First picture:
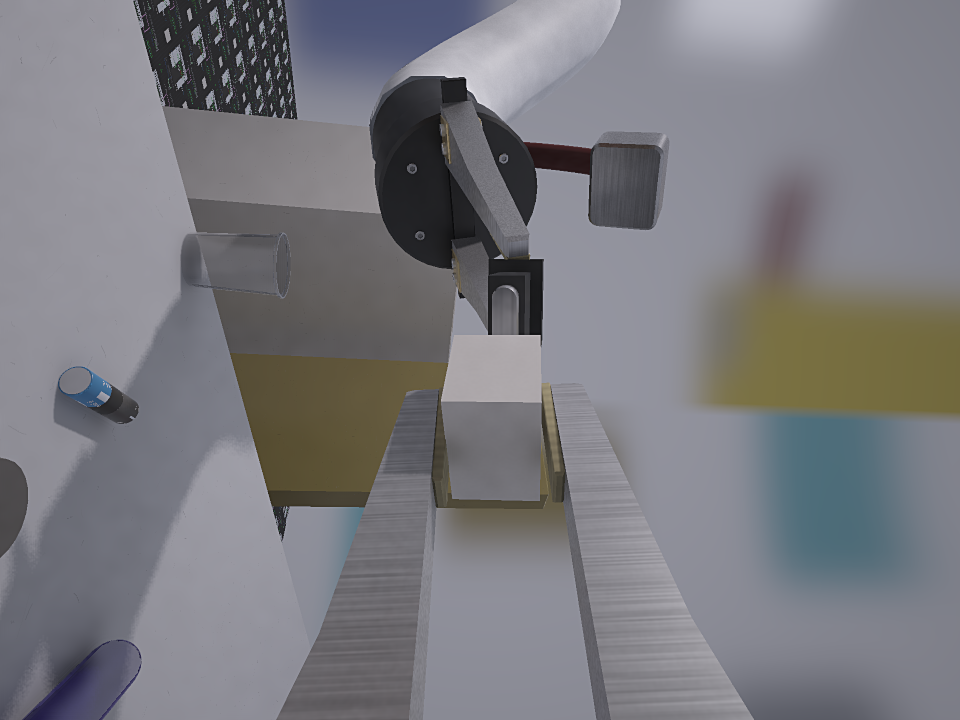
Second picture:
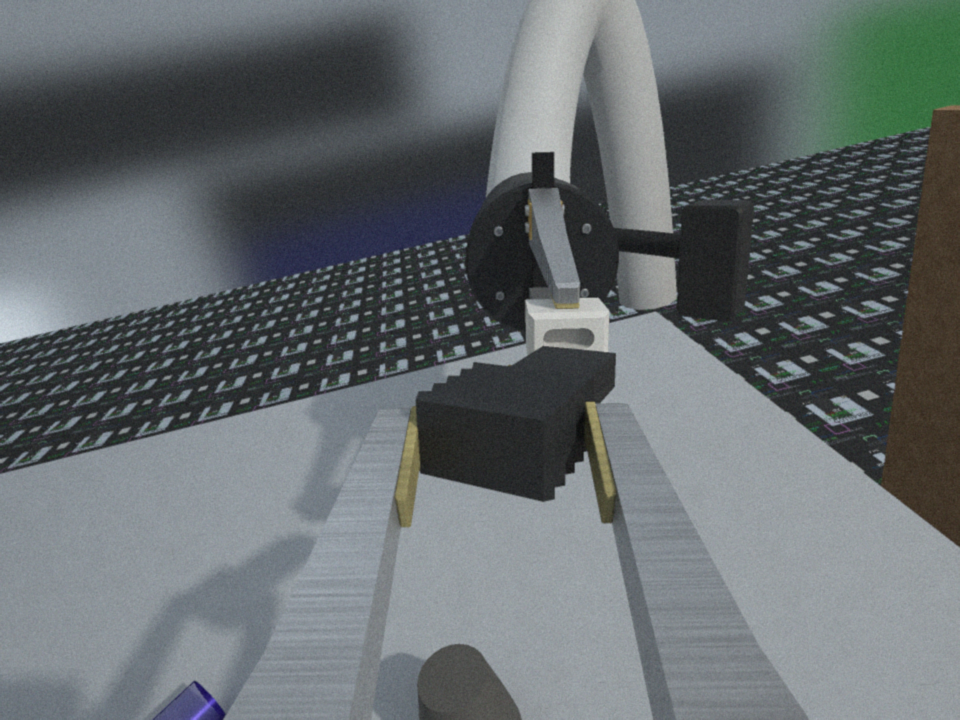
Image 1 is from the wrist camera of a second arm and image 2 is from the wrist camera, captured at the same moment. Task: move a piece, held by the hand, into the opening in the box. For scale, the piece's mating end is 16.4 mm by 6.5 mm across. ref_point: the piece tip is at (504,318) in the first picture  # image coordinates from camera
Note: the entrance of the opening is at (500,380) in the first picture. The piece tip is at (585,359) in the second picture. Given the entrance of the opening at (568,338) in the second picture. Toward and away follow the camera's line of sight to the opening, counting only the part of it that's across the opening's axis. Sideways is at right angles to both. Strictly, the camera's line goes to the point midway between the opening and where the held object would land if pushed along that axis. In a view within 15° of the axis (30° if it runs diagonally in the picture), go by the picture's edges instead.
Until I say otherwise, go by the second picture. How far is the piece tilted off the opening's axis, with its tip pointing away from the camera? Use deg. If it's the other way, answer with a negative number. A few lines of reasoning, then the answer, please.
Tip at (585,359)
50 mm back along its center line: (514,418)
If it were straight, that would be at (621,434)
The difference has a component of 46.7 px toward the camera
At about 4.34 px/mm, that's 46.7 / 4.34 = 10.8 mm
Its tail end leans asin(10.8 / 50) = 12° that way, so its tip points away from the camera
Answer: +12
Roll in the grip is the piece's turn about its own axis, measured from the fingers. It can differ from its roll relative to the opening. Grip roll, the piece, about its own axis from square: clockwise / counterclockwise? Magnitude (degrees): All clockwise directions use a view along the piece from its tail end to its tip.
Clockwise, 1 degree
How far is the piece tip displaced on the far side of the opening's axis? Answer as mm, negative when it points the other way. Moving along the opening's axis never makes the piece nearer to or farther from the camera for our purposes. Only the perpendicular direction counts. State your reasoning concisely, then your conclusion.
The second picture: tip at (585,359), opening at (568,338)
The first picture: tip at (504,318), opening at (500,380)
Let g be the gap along the axis, d the offset away from the second picture's camera, and s the offset to the right in the second picture
s ≈ 1.9 mm
In the second picture it looks 7.6 mm out along the axis: 0.3 g + 0.95 d - 0.02 s = 7.6
In the first picture it looks 15.6 mm out along the axis: 0.62 g + 0.26 d + 0.74 s = 15.6
Solving: g = 22.5 mm, d = 0.9 mm
Answer: +0.9
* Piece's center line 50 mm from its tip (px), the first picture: (516,303)
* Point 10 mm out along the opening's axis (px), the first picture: (502,353)
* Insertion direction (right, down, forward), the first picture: [-0.06, 0.59, -0.81]
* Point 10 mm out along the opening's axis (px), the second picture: (572,347)
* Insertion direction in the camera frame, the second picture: [0.01, -0.30, 0.95]
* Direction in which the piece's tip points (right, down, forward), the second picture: [0.45, -0.25, 0.86]
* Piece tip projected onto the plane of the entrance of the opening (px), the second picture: (575,339)
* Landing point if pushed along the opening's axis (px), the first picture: (500,372)
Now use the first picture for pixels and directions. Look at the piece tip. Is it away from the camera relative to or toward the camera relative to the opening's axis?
Toward
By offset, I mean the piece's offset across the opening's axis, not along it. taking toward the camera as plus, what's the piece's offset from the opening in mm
+2.1 mm
